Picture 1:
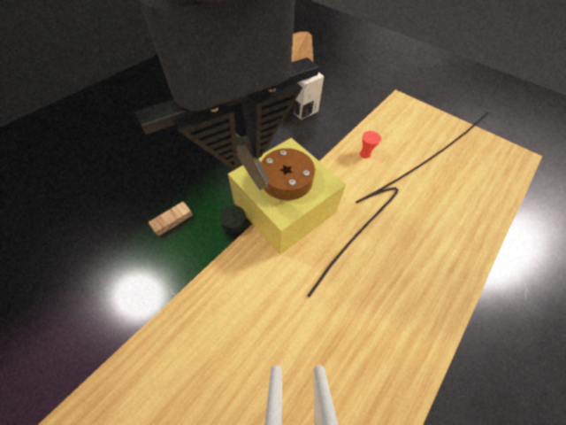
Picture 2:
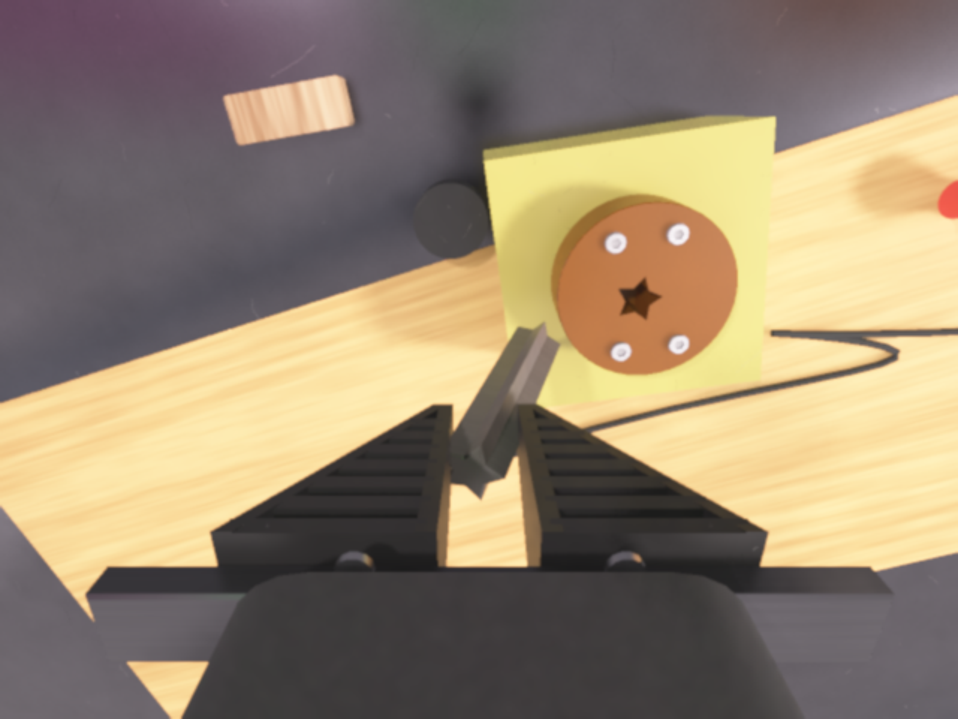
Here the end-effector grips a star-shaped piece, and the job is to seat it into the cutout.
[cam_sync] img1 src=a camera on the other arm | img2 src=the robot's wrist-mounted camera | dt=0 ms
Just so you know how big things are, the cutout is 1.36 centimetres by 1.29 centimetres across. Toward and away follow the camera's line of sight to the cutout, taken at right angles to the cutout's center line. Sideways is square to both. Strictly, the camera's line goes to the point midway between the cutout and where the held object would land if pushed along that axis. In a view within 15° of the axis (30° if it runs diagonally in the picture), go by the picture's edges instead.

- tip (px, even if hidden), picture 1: (263, 184)
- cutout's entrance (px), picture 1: (286, 169)
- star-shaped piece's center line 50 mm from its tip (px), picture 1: (244, 152)
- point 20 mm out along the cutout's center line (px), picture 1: (287, 154)
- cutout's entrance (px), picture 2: (638, 299)
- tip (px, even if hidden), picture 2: (536, 340)
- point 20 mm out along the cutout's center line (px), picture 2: (658, 322)
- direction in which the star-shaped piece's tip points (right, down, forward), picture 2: [0.29, -0.43, 0.85]
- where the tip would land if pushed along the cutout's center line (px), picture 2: (534, 330)
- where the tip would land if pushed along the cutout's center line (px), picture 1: (263, 189)
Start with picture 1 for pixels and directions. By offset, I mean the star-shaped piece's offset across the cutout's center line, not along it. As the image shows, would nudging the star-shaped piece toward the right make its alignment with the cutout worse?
No
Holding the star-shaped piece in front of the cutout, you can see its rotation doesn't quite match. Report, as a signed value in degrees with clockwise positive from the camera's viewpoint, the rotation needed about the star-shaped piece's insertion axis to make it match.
-8 degrees
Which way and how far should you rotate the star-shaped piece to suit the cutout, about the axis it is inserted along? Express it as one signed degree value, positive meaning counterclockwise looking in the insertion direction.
+8°
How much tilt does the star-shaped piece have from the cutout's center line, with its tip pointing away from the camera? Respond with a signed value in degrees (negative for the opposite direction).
12
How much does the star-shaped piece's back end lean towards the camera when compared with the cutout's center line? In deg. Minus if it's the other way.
12
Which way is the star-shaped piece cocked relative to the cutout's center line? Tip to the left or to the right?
right
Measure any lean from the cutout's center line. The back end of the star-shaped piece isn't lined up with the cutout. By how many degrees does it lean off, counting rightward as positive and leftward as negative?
-13°
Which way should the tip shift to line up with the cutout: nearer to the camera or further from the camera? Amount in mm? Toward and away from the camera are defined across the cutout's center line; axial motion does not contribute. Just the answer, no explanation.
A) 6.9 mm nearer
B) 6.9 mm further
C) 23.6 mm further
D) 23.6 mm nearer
C
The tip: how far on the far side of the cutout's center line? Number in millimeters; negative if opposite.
-23.6
